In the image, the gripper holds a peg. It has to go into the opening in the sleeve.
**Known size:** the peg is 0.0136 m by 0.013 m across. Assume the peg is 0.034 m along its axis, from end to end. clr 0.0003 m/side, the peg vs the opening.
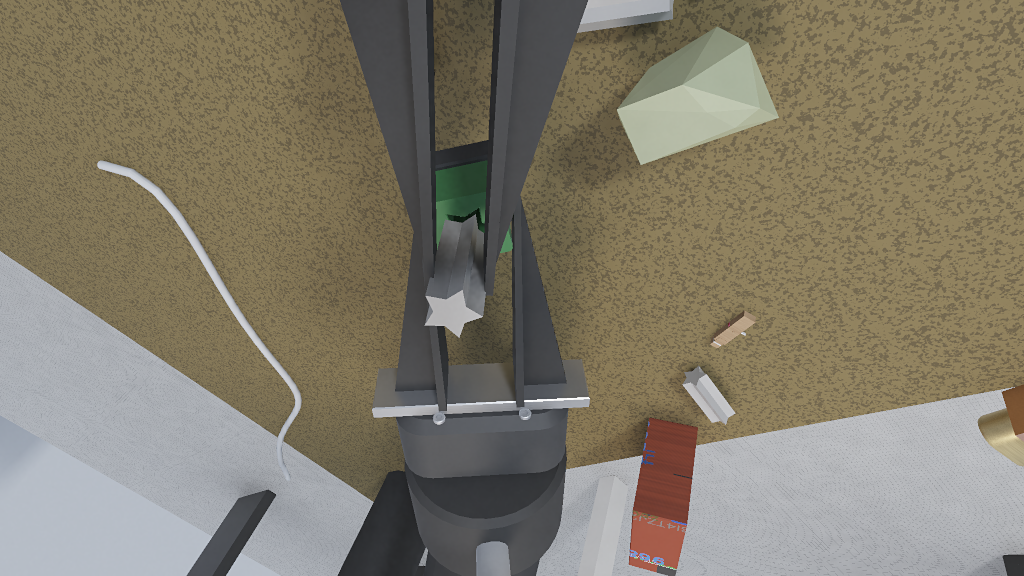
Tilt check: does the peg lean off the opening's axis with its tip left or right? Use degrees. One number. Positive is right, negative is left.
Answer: +6
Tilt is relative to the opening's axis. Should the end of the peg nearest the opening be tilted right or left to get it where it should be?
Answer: left
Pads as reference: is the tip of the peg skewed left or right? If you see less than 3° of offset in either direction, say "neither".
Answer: Right
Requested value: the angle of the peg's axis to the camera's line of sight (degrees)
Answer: 31°
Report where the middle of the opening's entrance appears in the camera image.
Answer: [468, 229]
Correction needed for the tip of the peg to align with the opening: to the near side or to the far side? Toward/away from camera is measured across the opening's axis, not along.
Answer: Far side
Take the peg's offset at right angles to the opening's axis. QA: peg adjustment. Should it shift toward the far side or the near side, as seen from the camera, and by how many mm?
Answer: Far side, 4.1 mm
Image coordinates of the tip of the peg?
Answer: [465, 235]
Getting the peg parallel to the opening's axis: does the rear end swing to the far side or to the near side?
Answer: Far side
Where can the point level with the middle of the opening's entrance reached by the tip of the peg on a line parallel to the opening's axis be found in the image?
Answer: [465, 217]
